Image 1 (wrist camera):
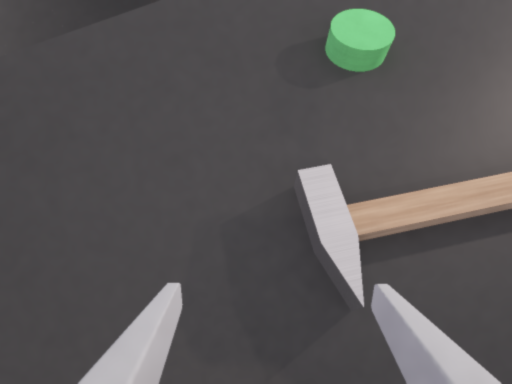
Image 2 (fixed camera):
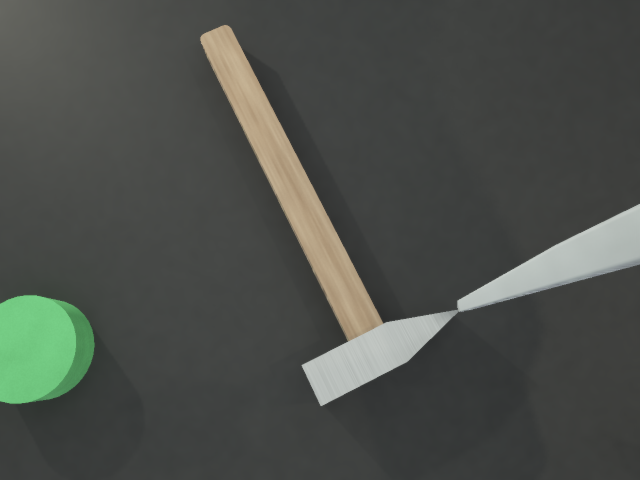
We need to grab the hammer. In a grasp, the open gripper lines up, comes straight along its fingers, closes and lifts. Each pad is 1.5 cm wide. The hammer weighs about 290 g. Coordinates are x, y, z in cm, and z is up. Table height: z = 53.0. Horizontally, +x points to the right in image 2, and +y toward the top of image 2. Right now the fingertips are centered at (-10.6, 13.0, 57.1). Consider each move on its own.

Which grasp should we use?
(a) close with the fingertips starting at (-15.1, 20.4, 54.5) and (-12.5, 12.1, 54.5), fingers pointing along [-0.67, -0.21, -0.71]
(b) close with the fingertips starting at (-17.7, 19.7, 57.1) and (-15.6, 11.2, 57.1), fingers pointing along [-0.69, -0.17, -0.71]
(a)

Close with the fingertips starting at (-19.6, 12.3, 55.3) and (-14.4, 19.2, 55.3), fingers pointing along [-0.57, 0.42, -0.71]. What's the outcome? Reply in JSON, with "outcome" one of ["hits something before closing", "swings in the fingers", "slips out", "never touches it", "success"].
{"outcome": "slips out"}

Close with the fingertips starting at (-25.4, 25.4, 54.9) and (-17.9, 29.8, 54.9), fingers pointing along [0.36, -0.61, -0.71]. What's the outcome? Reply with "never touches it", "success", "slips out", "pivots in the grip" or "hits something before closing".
pivots in the grip

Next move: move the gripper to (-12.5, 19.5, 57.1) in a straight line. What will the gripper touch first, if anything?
Nothing

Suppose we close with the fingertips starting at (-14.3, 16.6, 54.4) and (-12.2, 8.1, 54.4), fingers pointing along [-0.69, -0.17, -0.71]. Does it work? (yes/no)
no

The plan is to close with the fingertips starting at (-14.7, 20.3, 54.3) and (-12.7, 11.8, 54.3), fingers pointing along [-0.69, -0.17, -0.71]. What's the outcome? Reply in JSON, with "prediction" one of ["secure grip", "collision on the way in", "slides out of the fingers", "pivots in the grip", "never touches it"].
{"prediction": "secure grip"}
